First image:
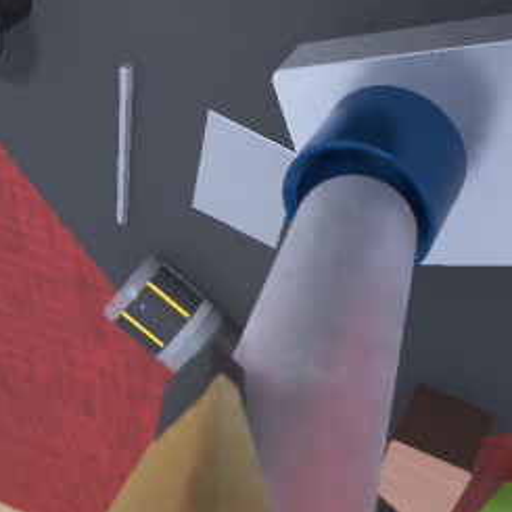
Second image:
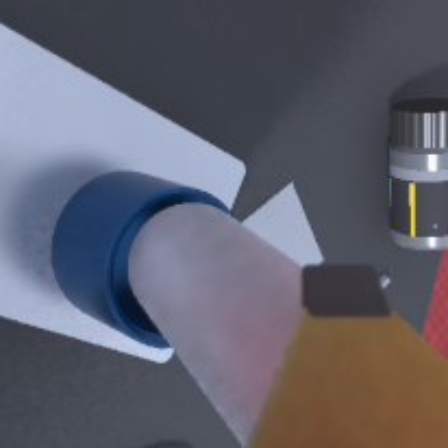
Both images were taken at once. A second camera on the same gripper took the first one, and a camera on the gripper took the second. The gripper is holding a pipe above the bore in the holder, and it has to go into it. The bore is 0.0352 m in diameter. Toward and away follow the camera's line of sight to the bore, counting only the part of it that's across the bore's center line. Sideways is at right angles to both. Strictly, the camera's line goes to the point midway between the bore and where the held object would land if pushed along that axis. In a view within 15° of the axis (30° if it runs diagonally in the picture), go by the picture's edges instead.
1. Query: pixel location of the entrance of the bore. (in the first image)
(356, 215)
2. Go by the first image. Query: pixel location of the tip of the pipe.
(354, 234)
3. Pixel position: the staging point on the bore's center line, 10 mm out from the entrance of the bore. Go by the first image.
(341, 238)
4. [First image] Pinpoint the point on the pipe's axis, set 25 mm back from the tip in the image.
(340, 282)
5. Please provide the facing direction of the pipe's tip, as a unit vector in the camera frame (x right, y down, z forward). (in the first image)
[0.18, -0.59, 0.79]
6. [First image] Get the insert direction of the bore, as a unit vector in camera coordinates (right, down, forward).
[0.41, -0.71, 0.57]
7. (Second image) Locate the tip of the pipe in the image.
(191, 265)
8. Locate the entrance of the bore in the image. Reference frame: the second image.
(179, 270)
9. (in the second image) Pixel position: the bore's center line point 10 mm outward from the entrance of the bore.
(202, 279)
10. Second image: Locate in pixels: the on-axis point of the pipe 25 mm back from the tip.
(221, 295)
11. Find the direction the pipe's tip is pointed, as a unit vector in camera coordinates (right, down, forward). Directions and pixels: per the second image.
[-0.42, -0.34, 0.84]
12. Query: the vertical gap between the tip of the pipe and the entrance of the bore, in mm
5.2
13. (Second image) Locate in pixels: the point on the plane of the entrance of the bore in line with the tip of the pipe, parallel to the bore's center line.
(179, 260)
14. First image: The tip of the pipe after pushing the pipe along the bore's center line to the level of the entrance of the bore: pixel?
(362, 222)
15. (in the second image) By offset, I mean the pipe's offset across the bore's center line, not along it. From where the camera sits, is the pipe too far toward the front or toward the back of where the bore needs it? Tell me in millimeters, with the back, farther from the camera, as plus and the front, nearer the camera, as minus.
-1.1 mm
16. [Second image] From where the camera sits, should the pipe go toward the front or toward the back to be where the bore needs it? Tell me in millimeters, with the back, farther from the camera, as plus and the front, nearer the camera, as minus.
+1.1 mm
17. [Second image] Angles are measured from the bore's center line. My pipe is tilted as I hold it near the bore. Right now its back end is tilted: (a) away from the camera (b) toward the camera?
b
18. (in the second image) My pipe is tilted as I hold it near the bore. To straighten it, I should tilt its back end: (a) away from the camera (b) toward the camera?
a
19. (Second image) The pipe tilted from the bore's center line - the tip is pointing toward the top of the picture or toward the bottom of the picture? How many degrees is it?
9 degrees up
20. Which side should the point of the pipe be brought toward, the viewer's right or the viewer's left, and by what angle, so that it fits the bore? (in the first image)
The viewer's right, 7°
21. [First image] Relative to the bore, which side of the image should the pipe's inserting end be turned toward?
Right
